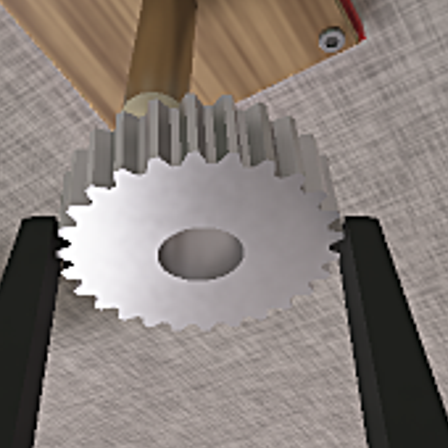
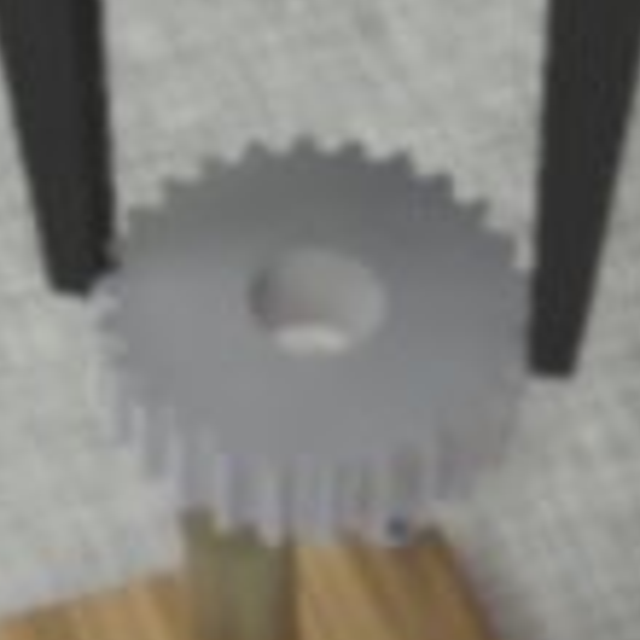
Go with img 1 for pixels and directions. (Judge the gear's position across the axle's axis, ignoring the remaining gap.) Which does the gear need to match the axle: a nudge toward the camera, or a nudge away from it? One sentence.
It needs a nudge away from the camera.
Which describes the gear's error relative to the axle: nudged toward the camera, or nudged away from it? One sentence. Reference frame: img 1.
It's nudged toward the camera.
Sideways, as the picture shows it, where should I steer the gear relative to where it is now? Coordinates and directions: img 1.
Further left
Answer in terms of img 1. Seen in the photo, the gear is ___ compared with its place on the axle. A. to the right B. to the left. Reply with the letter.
A
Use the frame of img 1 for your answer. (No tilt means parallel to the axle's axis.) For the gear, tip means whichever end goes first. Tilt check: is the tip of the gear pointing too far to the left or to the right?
left
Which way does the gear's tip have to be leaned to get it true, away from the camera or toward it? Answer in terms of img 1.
Away
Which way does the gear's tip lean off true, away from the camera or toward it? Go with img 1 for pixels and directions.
Toward
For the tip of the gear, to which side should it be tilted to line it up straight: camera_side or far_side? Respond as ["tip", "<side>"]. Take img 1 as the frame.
["tip", "far_side"]
